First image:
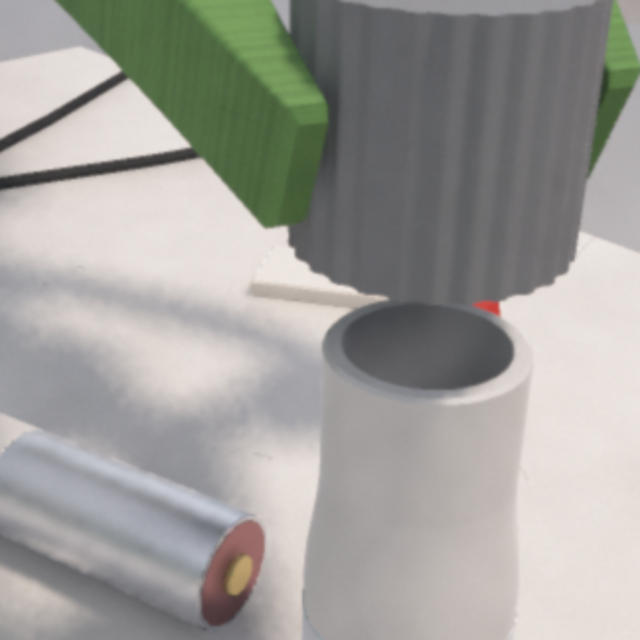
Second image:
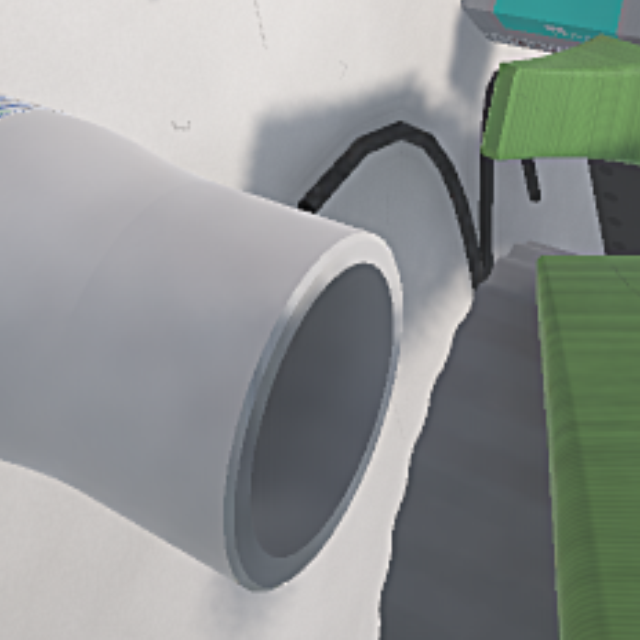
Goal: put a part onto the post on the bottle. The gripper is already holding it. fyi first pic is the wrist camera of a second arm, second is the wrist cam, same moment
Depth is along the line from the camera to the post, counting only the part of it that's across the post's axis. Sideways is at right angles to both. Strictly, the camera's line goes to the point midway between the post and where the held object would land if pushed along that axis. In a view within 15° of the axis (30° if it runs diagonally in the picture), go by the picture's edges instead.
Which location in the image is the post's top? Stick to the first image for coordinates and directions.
(427,344)
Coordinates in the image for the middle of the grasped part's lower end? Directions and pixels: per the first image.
(430,238)
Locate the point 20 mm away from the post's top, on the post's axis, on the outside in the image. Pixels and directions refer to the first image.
(439,190)
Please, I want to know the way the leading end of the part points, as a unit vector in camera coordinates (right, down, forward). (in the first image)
[-0.02, 0.87, 0.49]
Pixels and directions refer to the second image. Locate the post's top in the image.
(331,400)
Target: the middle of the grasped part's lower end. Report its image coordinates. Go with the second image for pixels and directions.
(485,480)
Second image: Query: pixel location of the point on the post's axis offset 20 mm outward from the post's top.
(568,504)
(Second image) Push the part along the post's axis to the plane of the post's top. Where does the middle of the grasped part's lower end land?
(327,410)
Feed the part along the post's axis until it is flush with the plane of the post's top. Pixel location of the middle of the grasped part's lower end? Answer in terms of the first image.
(422,342)
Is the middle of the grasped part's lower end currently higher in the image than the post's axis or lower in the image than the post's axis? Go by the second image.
lower
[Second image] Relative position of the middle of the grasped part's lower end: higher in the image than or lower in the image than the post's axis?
lower
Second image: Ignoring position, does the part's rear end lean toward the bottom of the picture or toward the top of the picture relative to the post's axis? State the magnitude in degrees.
up, 0.3 deg
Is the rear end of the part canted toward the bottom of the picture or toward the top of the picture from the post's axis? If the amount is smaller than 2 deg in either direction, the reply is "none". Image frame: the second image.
none
